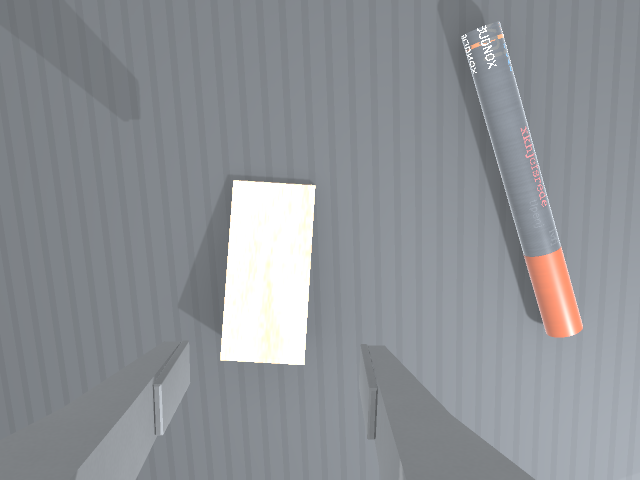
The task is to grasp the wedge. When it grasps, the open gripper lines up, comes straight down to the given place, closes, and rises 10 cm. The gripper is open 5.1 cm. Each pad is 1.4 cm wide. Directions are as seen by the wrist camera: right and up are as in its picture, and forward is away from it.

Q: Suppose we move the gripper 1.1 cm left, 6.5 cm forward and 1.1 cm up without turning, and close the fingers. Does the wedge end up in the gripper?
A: No.
